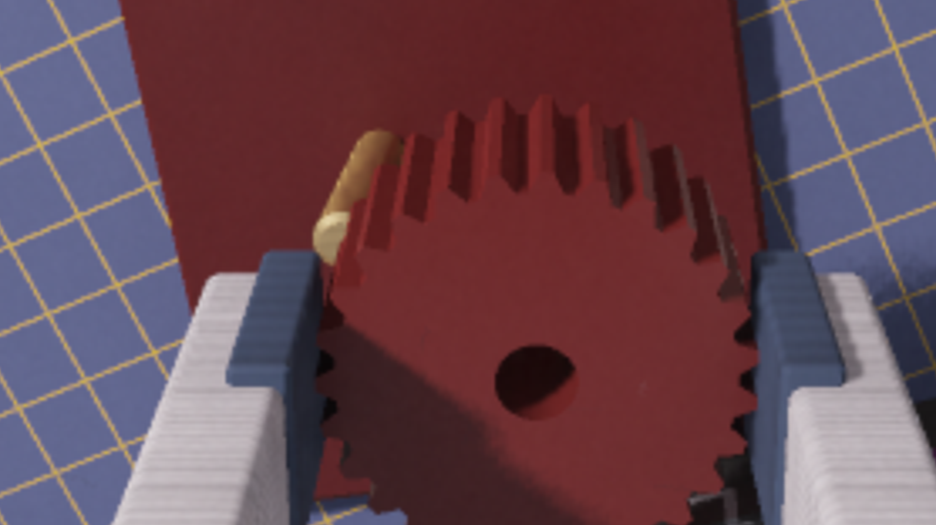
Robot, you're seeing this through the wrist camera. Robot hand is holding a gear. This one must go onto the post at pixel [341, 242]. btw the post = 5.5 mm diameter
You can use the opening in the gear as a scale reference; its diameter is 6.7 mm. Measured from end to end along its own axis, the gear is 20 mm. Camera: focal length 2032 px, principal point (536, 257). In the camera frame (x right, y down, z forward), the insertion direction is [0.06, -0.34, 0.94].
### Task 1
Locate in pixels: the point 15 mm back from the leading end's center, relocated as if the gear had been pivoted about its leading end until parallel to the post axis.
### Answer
(525, 352)
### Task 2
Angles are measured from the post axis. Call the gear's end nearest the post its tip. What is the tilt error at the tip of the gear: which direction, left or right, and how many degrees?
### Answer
Left, 4°
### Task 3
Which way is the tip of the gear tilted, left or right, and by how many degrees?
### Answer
Left, 4 degrees
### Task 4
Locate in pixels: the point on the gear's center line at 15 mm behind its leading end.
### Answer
(536, 358)
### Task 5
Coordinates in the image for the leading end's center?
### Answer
(536, 286)
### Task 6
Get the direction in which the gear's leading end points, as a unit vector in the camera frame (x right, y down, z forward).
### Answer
[0.00, -0.38, 0.93]
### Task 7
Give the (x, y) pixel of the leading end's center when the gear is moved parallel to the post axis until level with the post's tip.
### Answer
(543, 247)
